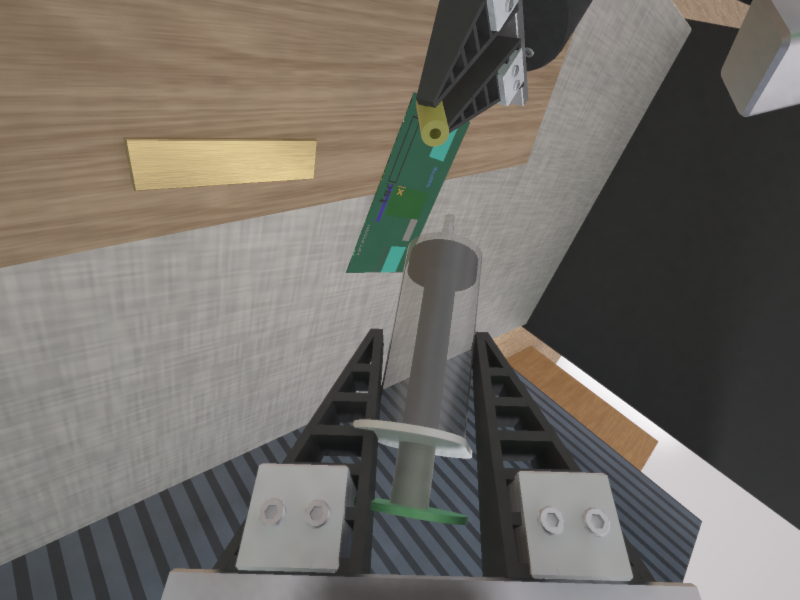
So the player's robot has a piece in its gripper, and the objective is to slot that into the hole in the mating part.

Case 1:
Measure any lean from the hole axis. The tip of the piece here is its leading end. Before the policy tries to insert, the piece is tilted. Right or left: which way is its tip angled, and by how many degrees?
Right, 15 degrees
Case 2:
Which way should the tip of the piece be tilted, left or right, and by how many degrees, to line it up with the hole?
Left, 15 degrees
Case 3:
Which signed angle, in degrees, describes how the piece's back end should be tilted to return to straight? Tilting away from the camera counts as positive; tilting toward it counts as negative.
-8°
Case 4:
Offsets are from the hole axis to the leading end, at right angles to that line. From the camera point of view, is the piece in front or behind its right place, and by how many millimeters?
In front, 0.9 mm
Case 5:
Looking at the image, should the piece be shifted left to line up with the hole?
No
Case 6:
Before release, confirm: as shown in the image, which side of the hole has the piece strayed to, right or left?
Left
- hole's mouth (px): (435, 133)
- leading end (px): (450, 216)
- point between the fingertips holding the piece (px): (428, 338)
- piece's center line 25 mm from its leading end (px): (440, 285)
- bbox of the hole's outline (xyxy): [429, 128, 441, 139]
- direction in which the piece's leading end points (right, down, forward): [0.16, -0.90, 0.42]
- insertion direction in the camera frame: [-0.07, -0.81, 0.58]
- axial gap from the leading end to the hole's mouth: 48.8 mm
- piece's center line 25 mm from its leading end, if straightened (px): (461, 276)
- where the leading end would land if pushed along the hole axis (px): (433, 132)
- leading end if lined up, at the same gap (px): (452, 218)
